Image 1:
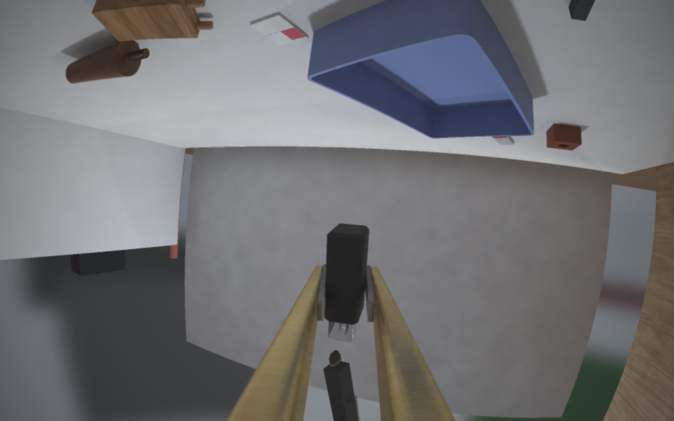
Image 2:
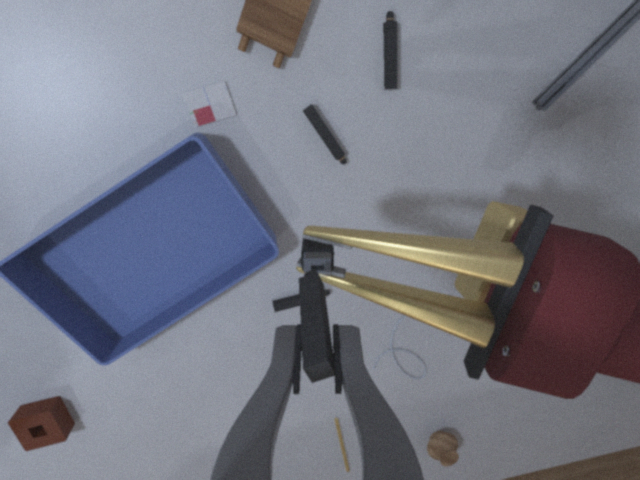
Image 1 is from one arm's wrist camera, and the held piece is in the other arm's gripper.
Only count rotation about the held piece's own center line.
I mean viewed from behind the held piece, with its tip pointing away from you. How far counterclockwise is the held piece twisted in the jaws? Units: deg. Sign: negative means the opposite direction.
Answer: 21.6
